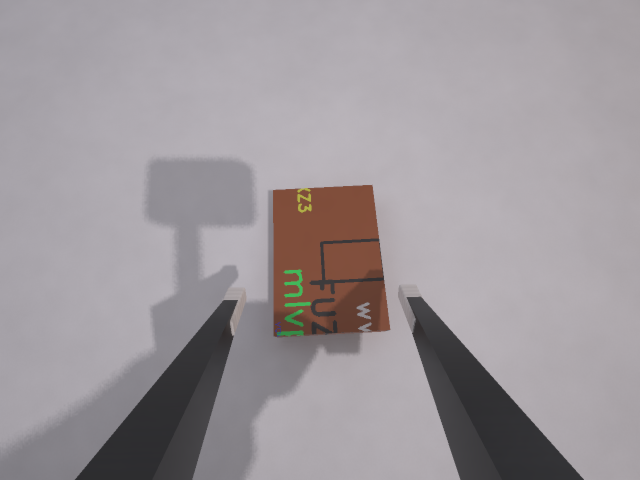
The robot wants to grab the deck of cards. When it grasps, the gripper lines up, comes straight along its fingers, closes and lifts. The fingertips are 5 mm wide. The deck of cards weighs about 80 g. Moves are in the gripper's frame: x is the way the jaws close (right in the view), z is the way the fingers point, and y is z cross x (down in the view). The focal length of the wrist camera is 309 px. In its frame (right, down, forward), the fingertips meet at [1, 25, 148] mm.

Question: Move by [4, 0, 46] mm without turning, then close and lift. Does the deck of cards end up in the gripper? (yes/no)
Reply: yes

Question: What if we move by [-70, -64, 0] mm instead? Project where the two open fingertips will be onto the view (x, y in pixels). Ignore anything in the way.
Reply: [48, 160] and [234, 157]

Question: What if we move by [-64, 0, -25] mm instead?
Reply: [76, 332] and [255, 329]

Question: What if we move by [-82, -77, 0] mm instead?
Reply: [0, 126] and [195, 122]

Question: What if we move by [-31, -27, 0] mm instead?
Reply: [169, 244] and [334, 241]
